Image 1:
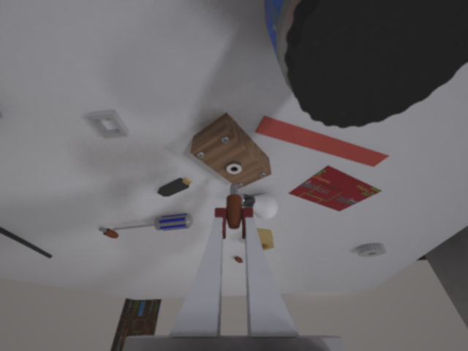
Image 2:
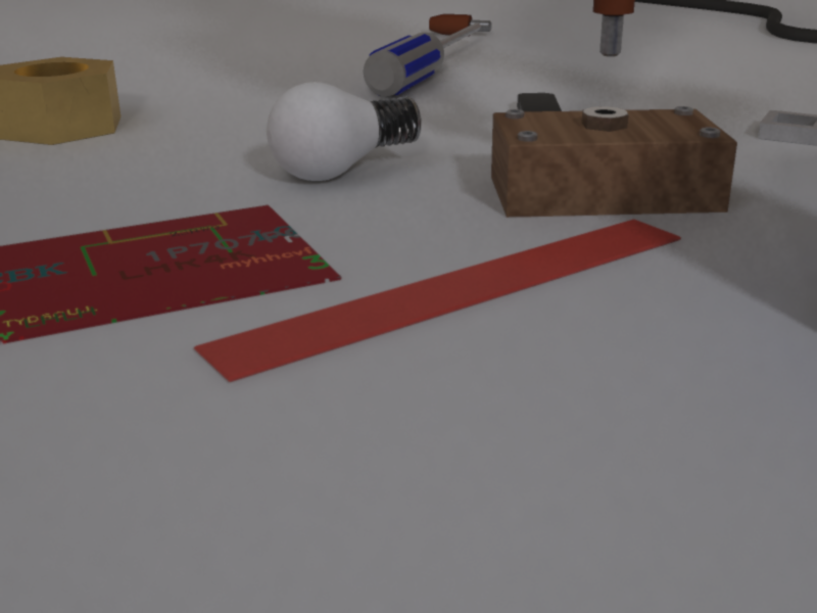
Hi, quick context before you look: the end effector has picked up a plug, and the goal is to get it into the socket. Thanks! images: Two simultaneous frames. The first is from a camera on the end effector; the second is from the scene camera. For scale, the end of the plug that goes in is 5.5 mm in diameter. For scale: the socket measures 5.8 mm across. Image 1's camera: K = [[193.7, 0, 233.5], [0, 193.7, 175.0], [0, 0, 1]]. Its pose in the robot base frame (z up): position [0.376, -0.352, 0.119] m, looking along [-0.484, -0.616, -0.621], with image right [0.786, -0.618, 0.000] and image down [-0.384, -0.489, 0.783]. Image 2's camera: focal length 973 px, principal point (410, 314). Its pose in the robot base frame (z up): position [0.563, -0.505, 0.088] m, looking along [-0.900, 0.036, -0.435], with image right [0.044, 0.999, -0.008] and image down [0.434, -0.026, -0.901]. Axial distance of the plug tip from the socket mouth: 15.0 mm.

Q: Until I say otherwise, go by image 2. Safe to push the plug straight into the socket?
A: Yes. It's lined up and straight, so guide it straight in.
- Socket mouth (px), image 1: (234, 169)
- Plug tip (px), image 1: (234, 185)
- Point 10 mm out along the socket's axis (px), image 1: (234, 179)
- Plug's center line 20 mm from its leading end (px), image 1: (234, 209)
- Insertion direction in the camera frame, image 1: [0.00, -0.78, 0.62]
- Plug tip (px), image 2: (610, 55)
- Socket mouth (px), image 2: (605, 112)
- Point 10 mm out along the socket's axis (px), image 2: (608, 74)
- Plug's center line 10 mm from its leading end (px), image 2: (613, 15)
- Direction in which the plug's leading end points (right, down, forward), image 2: [0.01, 0.90, 0.43]
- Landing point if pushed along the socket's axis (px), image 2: (605, 111)
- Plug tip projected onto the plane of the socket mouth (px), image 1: (234, 169)
